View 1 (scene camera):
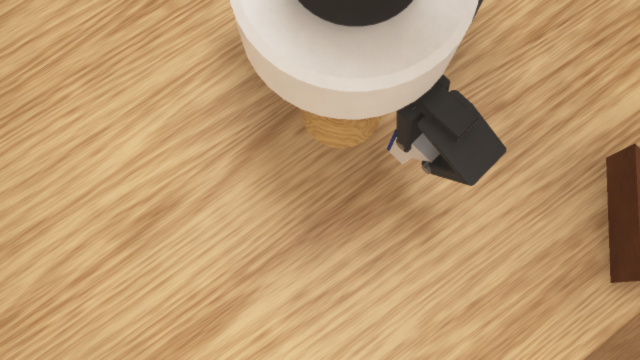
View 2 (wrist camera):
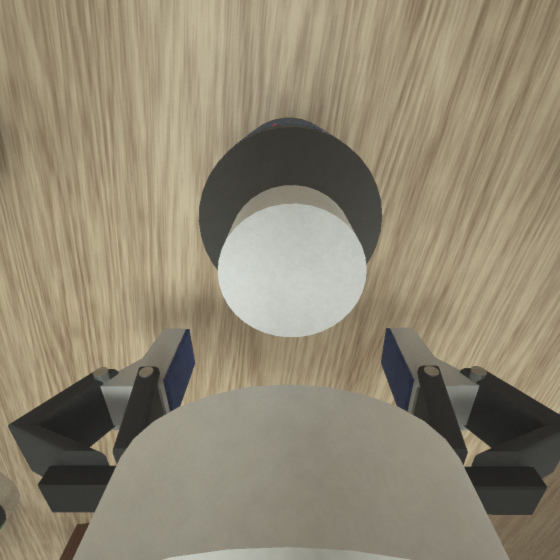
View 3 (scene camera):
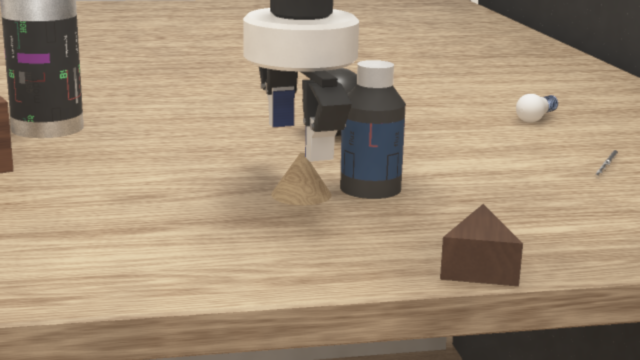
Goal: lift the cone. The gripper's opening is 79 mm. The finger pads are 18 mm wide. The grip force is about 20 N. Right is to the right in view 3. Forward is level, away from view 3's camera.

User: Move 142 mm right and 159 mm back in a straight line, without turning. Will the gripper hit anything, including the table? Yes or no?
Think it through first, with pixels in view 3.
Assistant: Path of the gripper's tip: (299, 140) to (527, 221)
Height above the table: 44 mm to 44 mm
After 63 mm, a finger hits the bottle at (344, 104).
Answer: Yes
